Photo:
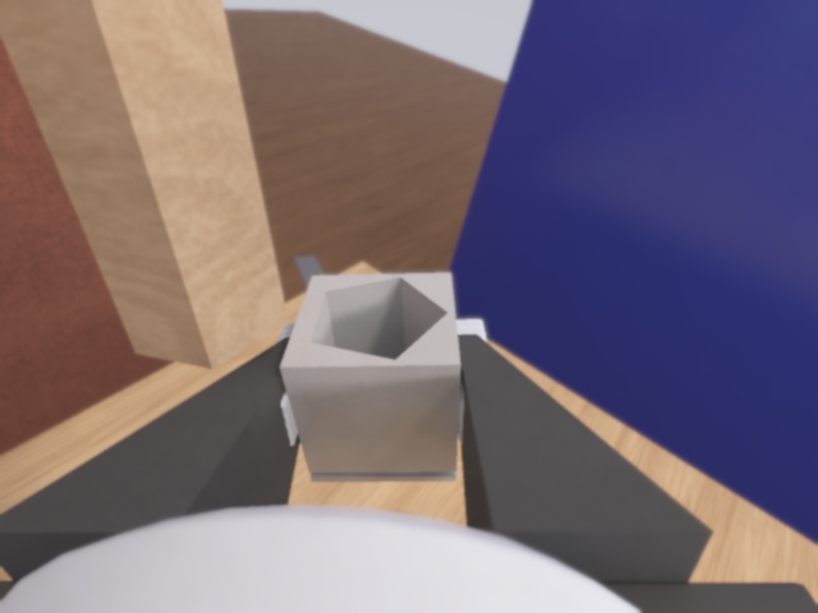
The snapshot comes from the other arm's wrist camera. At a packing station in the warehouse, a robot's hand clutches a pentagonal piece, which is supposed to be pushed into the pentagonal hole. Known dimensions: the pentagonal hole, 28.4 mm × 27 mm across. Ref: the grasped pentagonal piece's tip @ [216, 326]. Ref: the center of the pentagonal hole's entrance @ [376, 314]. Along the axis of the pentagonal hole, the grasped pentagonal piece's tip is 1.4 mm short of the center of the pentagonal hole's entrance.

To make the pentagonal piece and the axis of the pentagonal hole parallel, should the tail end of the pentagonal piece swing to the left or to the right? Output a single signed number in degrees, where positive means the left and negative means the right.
1

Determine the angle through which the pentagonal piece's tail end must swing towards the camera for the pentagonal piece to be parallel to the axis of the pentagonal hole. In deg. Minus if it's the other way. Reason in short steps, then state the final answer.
If it were straight, the pentagonal piece would be seen about 56° from end-on
It's seen about 61° from end-on
Its tail end leans 61 - 56 = 5° further from the camera, so its tip points nearer to the camera
Answer: 5

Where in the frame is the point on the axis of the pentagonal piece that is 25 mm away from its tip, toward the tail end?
[179, 205]

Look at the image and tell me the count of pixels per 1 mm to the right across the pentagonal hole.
4.8

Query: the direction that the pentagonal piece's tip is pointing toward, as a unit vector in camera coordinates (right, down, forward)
[0.04, 0.86, 0.51]

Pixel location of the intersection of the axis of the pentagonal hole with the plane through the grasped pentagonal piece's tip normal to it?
[375, 308]

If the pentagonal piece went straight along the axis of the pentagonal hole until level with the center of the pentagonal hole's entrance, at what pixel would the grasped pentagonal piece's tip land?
[218, 331]
